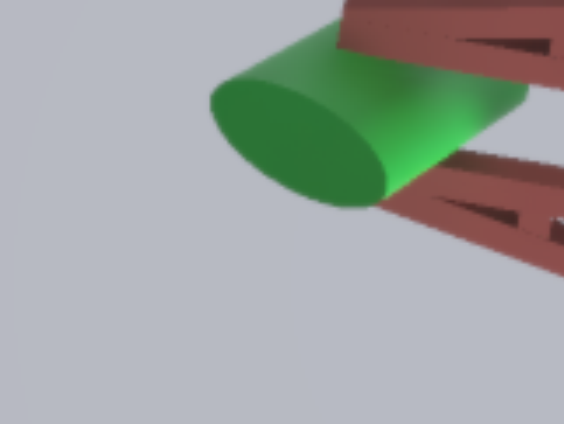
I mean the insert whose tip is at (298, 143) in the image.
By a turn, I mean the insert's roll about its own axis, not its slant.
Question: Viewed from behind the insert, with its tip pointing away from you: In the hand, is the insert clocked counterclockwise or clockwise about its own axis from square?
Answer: Counterclockwise

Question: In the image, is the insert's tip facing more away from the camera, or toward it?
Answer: Toward

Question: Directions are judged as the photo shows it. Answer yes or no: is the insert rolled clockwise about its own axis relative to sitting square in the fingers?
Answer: Yes
